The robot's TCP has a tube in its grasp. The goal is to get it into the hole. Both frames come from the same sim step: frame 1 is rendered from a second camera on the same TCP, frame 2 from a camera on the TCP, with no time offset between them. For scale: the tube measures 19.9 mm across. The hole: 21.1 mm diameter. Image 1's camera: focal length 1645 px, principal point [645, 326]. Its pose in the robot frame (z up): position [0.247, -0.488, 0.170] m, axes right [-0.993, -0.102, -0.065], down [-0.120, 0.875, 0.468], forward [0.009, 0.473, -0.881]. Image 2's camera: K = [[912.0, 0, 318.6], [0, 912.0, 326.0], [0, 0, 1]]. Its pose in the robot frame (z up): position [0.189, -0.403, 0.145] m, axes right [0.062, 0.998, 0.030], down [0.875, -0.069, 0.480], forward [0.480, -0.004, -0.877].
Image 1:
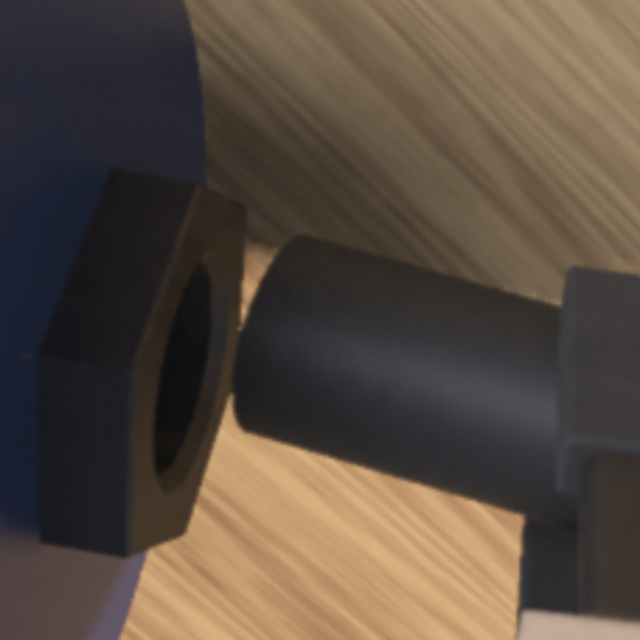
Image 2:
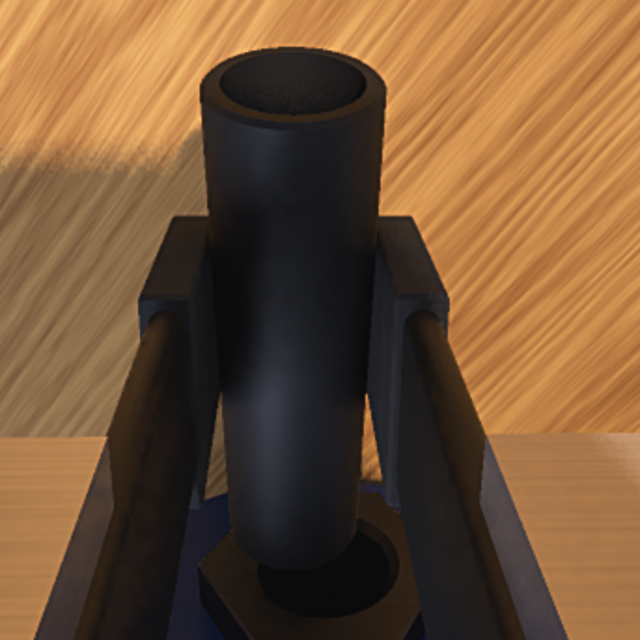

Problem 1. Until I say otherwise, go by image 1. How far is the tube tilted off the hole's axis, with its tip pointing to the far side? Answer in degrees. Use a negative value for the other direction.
9

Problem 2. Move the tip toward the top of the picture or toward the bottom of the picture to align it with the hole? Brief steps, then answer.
Tip at [279, 334], hole at [193, 371]
Gap along the axis ≈ 7.6 mm
Pushed straight in, it lands at [201, 320]
Its miss has a component of 51.3 px toward the top of the picture
Scale that way ≈ 10.43 px/mm
Offset = 51.3 / 10.43 = 4.9 mm
Answer: Down

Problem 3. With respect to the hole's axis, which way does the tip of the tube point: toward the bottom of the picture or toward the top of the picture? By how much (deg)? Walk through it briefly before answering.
Tip at [279, 334]
20 mm back along its center line: [476, 391]
If it were straight, that would be at [486, 371]
The difference has a component of 21.6 px toward the bottom of the picture
At about 10.51 px/mm, that's 21.6 / 10.51 = 2.1 mm
Its rear end leans asin(2.1 / 20) = 6° that way, so its tip points toward the top of the picture
Answer: Up, 6 deg
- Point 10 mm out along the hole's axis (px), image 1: [296, 389]
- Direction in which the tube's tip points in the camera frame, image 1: [-0.95, -0.27, 0.14]
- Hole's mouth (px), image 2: [323, 561]
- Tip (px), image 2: [293, 516]
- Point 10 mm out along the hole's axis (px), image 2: [324, 511]
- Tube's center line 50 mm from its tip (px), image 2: [293, 250]
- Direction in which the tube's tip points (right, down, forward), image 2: [-0.02, 0.77, 0.63]
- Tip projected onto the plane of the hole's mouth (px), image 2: [294, 553]
